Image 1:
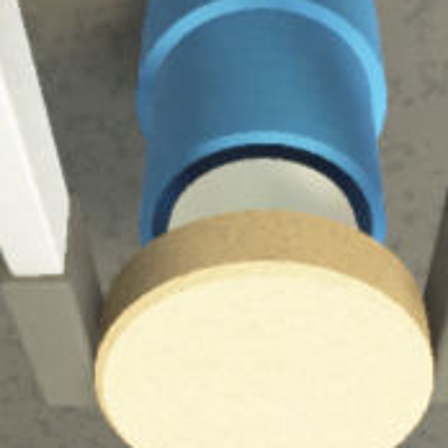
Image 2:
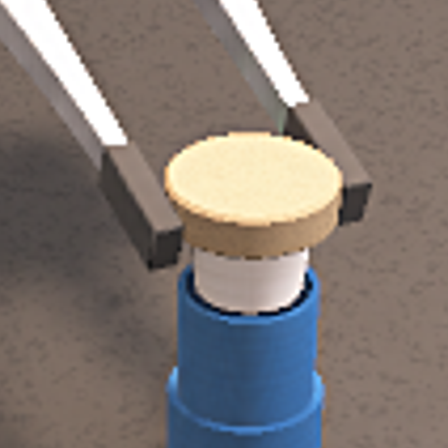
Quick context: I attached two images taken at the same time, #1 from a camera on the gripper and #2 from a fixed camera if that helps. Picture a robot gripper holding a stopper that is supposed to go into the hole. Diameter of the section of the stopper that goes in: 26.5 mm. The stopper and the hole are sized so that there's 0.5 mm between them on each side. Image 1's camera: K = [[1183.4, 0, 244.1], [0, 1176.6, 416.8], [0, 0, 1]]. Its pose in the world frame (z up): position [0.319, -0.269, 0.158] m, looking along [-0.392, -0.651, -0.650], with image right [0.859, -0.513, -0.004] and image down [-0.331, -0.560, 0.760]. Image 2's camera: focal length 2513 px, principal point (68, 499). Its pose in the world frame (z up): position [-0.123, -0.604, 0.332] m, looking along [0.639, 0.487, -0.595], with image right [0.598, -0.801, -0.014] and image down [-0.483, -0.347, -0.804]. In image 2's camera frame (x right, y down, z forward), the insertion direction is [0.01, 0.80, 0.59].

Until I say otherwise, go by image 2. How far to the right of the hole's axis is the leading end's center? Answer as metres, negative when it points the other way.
0.0000

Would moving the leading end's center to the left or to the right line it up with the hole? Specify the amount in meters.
0.0000 m

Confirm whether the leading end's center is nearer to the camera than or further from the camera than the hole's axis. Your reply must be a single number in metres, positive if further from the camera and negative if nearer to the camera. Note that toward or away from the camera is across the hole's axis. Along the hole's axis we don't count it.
0.0000

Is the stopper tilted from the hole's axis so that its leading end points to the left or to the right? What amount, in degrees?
0°

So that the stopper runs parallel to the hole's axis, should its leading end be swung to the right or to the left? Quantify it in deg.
0°
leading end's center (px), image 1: (262, 234)
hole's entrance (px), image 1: (262, 233)
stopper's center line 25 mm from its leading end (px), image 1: (263, 382)
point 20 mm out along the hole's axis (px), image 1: (263, 349)
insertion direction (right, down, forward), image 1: [0.00, -0.76, 0.65]
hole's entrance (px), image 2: (248, 284)
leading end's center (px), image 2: (248, 283)
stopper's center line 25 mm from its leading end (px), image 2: (251, 181)
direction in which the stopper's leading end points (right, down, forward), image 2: [0.01, 0.80, 0.59]
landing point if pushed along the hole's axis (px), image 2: (248, 284)
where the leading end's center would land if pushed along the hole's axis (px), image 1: (262, 233)
